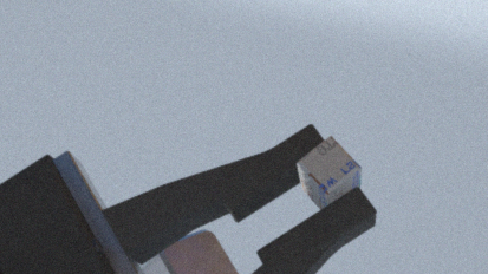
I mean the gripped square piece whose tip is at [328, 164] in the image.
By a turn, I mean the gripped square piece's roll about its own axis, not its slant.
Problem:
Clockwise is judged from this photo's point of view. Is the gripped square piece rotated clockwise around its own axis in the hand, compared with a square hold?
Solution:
No
